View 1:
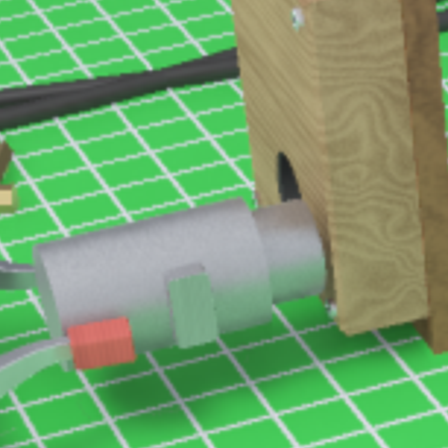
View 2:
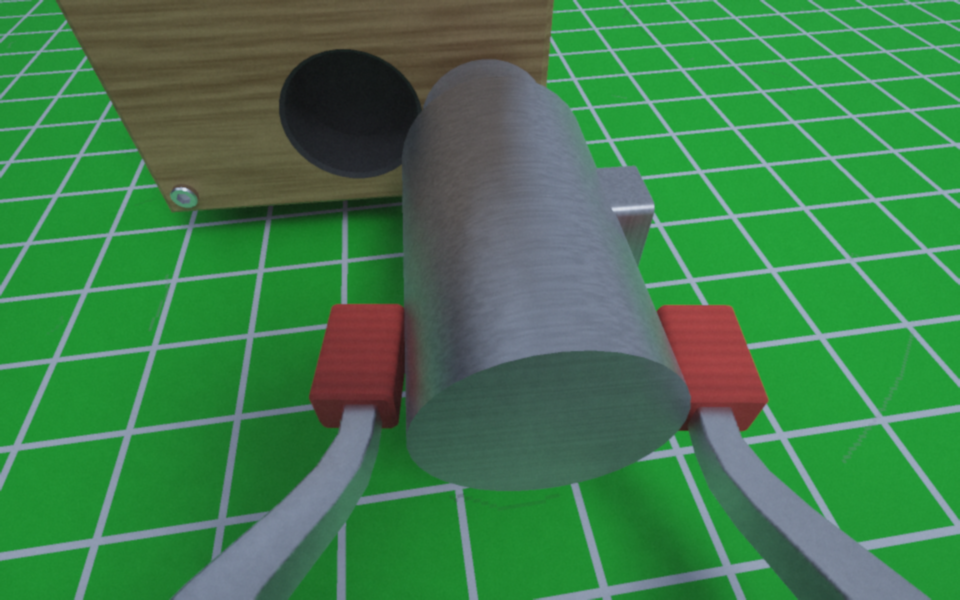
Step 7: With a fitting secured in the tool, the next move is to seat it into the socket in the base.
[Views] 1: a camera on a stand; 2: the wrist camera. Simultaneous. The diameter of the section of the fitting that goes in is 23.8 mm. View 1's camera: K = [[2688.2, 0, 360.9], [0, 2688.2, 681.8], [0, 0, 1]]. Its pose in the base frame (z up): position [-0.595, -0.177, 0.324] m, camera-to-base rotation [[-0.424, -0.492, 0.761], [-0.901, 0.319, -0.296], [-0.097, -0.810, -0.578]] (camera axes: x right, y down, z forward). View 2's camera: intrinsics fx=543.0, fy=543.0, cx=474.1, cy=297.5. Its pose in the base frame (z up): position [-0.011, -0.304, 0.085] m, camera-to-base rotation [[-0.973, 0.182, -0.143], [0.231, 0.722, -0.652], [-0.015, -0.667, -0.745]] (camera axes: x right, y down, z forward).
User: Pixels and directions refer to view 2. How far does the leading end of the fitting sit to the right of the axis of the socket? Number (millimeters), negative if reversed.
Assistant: +25

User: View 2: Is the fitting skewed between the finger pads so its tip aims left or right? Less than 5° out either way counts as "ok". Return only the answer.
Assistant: left

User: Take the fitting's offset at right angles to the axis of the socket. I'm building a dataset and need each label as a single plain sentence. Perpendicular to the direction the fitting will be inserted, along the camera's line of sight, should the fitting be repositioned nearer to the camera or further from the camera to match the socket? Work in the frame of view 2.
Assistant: It should be repositioned further from the camera.

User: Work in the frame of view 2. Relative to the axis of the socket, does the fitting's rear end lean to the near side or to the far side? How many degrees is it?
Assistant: far side, 1°
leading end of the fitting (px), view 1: [312, 245]
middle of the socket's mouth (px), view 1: [291, 203]
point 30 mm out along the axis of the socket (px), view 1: [177, 229]
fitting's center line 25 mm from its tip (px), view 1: [214, 269]
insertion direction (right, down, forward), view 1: [0.95, -0.25, 0.19]
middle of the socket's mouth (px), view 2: [352, 119]
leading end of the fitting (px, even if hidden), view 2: [483, 117]
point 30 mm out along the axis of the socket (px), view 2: [341, 220]
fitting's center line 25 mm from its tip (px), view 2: [500, 199]
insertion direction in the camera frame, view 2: [-0.09, -0.74, 0.67]
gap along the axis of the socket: 2 mm
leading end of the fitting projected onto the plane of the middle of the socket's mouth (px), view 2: [482, 112]
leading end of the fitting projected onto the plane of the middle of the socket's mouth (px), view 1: [319, 243]
